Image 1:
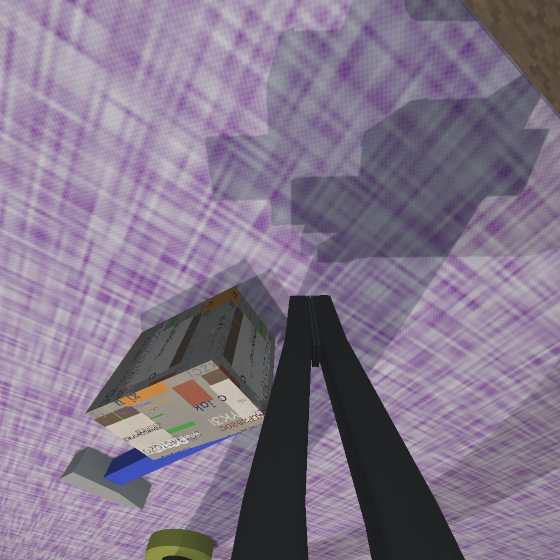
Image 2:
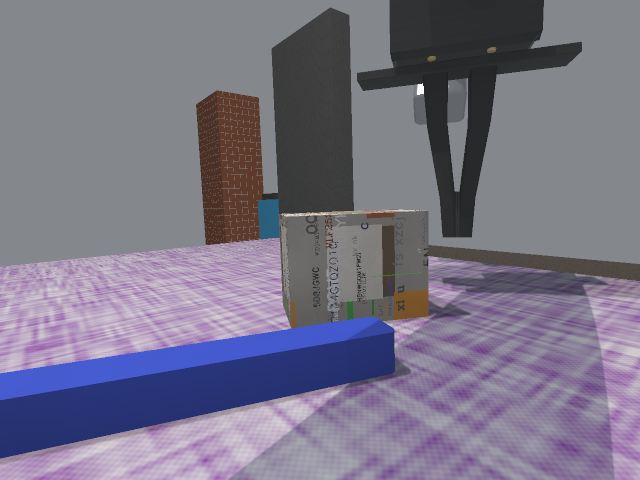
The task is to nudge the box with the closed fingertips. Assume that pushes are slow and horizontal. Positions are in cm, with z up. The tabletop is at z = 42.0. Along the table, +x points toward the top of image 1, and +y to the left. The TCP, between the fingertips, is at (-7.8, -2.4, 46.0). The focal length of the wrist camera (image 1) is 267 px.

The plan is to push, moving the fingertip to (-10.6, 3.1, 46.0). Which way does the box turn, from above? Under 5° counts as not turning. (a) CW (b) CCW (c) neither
b
